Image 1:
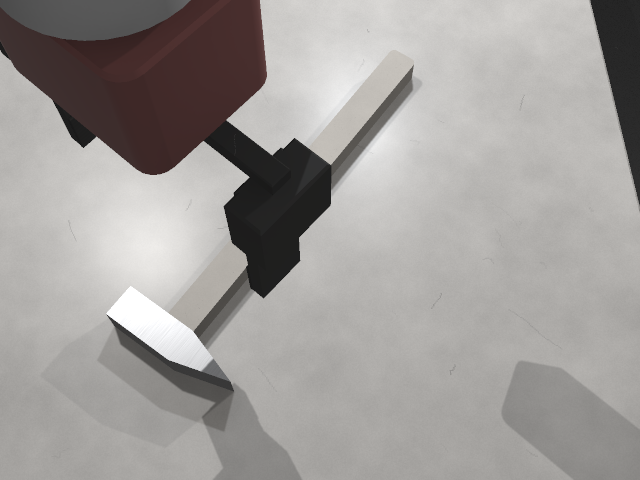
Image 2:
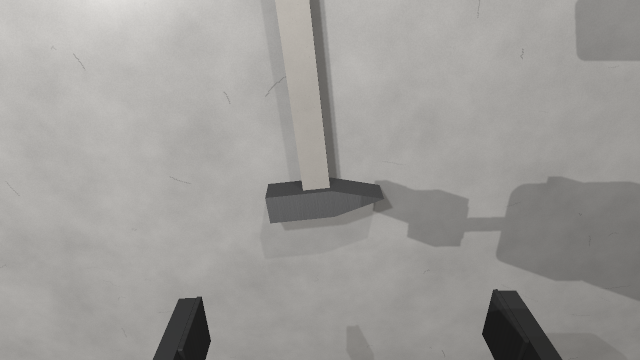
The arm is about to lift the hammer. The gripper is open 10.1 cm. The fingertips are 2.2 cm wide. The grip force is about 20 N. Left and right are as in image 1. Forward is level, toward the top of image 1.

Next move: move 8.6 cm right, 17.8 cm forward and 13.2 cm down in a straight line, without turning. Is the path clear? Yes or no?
Yes
